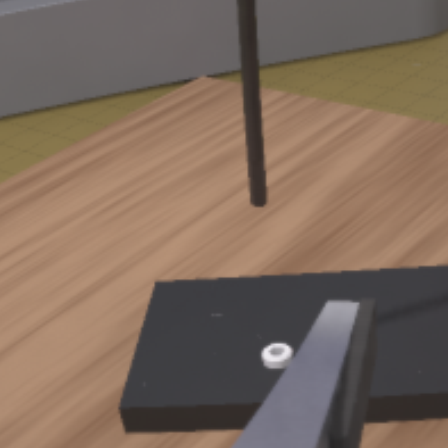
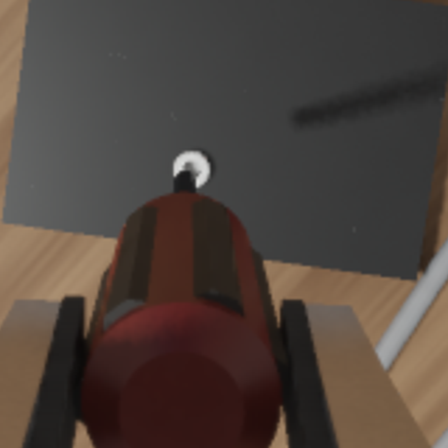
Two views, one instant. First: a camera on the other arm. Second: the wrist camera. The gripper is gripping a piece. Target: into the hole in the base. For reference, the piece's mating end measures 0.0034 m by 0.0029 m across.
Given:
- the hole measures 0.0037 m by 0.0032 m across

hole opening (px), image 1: (277, 351)
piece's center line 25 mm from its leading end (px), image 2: (184, 207)
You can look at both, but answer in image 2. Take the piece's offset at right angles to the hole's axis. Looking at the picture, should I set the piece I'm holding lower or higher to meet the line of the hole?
lower
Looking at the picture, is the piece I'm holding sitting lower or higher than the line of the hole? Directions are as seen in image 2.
higher
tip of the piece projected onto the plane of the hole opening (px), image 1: (277, 344)
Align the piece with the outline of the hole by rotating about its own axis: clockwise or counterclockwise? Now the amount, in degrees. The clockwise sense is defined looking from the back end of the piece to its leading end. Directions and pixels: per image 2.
Unclear from this view: probably between 31.0° clockwise and 4.0° counterclockwise. I'd look again from closer, or from another side.
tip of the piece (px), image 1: (259, 203)
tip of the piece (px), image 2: (184, 179)
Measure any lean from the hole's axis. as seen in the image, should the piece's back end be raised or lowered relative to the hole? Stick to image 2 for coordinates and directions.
it should be raised.
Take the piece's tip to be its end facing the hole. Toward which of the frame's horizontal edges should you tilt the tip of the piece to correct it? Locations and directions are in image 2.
Toward the bottom edge
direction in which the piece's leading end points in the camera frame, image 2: [0.01, -0.14, 0.99]
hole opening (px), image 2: (191, 170)
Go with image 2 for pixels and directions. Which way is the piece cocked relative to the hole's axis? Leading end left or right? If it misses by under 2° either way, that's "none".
left
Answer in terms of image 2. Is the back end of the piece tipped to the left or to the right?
right
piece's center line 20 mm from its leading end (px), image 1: (252, 109)
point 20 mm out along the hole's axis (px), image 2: (186, 184)
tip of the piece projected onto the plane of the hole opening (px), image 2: (193, 155)
